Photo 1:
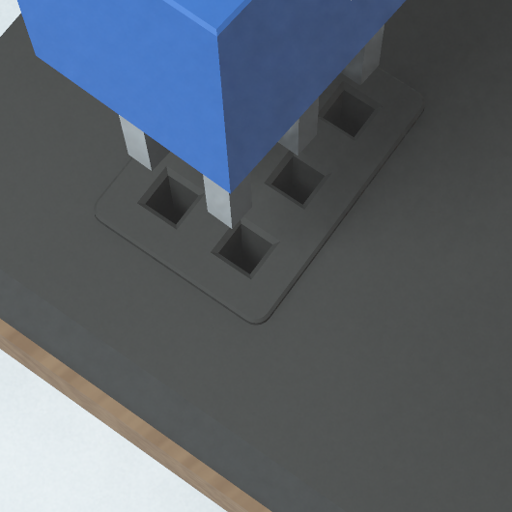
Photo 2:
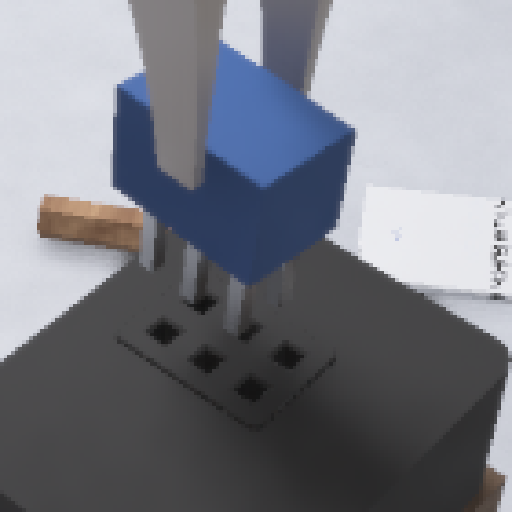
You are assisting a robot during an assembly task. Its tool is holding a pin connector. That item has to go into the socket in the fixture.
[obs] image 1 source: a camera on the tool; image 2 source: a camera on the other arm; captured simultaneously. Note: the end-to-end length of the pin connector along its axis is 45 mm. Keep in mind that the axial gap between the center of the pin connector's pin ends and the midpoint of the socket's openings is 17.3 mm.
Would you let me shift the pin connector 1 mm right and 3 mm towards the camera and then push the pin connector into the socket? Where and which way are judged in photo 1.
No. That move goes the wrong way. Swing the pin connector's back end 4 degrees towards the camera, pivoting on its lower end. Twist it 3 degrees counterclockwise, as seen from its back end. Shift the pin connector 1 mm right and 3 mm away from the camera. Then slide it straight in.
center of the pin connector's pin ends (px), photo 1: (255, 109)
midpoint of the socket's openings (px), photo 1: (261, 153)
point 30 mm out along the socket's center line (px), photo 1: (262, 27)
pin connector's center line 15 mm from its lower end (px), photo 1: (252, 30)
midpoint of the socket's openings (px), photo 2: (225, 343)
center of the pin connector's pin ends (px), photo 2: (214, 281)
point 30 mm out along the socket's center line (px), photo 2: (228, 240)
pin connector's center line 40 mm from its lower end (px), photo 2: (233, 126)
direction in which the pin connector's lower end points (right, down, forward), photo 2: [-0.09, 0.64, 0.76]
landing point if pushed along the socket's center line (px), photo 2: (212, 339)
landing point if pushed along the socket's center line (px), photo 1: (255, 173)
